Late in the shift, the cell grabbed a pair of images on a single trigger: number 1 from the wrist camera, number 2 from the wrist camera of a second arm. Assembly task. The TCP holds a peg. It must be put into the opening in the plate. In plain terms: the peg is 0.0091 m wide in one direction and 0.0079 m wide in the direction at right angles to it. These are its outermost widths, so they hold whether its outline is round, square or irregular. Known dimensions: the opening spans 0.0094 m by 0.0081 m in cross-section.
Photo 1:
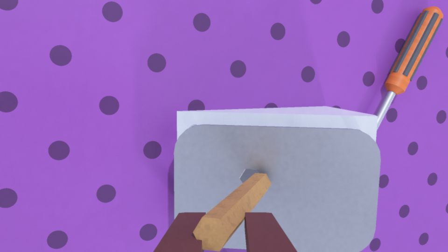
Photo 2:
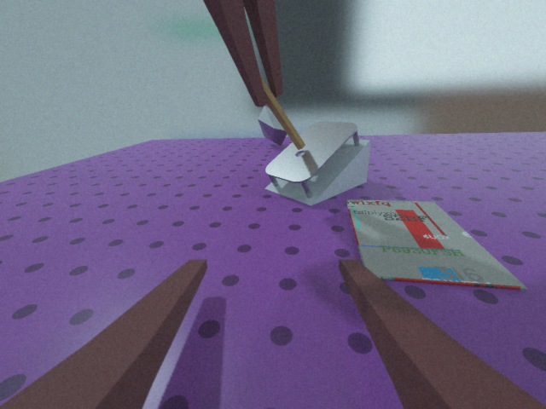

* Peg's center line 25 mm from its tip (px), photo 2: (286,124)
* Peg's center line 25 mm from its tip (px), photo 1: (248,195)
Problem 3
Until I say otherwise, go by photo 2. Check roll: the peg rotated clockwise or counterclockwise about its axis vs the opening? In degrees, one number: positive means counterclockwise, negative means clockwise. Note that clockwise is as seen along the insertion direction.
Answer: 1
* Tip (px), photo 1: (260,182)
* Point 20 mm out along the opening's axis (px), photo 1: (249,194)
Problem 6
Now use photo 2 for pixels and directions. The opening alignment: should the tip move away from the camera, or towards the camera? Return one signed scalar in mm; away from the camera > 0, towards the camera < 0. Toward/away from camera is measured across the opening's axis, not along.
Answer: -2.5
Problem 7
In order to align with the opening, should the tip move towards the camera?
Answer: Yes
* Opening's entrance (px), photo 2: (300,153)
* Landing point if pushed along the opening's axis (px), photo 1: (260,179)
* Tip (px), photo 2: (301,146)
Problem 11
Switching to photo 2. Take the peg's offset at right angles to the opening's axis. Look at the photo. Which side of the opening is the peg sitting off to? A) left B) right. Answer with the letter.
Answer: B
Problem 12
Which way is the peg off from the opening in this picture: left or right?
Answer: right
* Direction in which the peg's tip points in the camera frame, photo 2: [0.55, 0.60, 0.58]
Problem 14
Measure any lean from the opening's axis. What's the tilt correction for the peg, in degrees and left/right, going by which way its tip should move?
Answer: 11° left
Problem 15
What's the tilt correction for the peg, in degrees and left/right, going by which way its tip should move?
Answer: 11° left
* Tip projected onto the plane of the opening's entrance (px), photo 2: (302,150)
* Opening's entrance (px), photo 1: (250,179)
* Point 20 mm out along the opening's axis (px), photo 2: (292,134)
